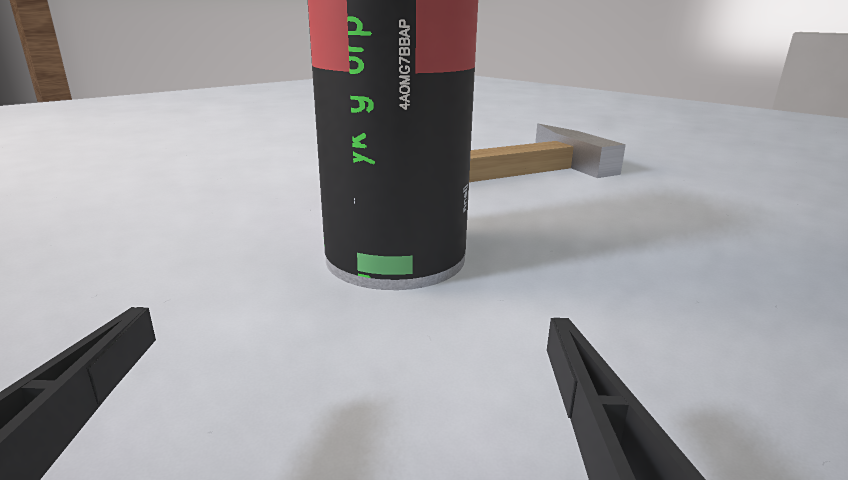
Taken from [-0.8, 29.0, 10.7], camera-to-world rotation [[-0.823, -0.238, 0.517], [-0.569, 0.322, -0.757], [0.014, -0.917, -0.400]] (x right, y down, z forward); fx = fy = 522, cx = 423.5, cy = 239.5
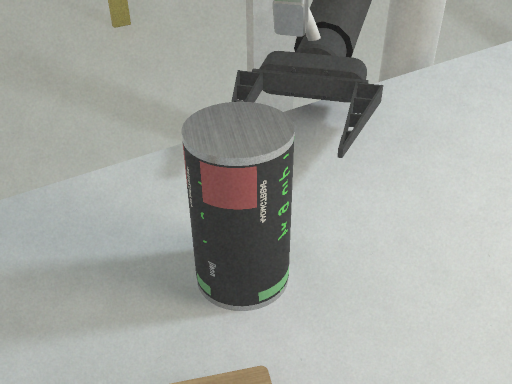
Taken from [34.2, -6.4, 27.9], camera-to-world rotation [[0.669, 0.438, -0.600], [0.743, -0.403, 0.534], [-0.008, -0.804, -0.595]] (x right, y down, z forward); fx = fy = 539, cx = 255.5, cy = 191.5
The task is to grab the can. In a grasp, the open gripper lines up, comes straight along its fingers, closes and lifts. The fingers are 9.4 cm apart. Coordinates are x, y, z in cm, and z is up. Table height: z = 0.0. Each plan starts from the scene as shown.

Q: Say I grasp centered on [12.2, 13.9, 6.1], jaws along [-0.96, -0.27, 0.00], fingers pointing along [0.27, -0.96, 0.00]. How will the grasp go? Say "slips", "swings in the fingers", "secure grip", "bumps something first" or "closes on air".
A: slips

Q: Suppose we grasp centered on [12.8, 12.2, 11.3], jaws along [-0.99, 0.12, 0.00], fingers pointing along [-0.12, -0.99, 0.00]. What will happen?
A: It's held firmly, and lifts cleanly.

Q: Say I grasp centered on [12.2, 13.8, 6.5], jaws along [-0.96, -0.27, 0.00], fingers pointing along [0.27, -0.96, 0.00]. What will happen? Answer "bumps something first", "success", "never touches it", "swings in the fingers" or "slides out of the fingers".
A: slides out of the fingers

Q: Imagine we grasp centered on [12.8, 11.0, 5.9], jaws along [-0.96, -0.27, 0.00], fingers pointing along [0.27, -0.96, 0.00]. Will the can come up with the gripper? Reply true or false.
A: true

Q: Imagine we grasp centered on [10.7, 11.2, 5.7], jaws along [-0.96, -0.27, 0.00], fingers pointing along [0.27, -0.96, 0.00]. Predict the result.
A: A finger hits the can on the way in.

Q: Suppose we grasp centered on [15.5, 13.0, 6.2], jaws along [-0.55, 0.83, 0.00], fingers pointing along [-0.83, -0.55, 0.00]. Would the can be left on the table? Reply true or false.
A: true
